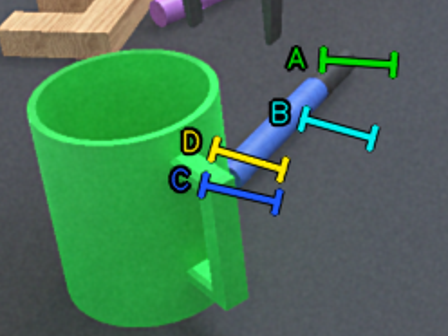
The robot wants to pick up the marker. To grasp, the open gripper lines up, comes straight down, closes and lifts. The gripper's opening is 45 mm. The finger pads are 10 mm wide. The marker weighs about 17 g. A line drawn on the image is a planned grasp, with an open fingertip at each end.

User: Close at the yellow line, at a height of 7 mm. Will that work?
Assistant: Yes
